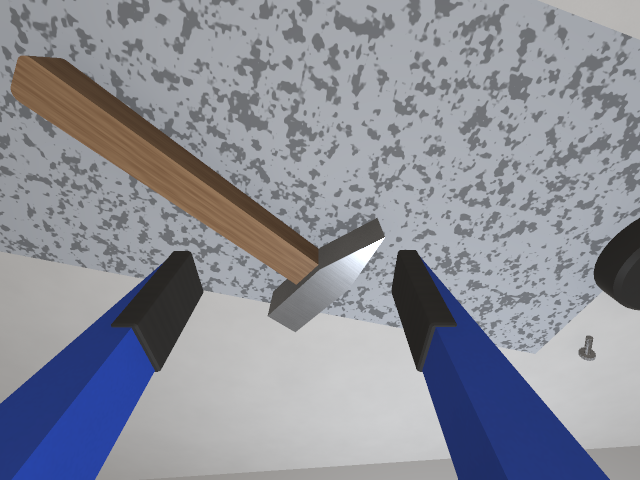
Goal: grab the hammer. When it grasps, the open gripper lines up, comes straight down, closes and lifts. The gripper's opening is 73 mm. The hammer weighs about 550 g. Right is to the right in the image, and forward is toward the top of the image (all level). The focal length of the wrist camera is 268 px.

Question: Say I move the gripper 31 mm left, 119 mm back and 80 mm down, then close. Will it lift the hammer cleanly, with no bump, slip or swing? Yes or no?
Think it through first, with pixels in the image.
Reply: Open fingertips: (231, 323) and (315, 323)
Their height above the table: 13 mm
Way in: clear.
The fingers overlap it by 15 mm from their tips.
They only catch its edge, so the first finger pushes it aside.
Answer: No

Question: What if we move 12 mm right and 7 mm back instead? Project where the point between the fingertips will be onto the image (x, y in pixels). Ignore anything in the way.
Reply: (326, 287)

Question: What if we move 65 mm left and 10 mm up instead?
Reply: (103, 289)

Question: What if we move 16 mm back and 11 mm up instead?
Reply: (295, 325)

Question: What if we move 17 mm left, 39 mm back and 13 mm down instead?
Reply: (266, 318)

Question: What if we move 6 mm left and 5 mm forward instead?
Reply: (279, 262)

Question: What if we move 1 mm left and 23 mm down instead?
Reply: (298, 240)

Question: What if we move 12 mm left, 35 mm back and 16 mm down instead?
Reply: (276, 307)

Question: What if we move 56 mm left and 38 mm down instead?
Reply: (188, 224)
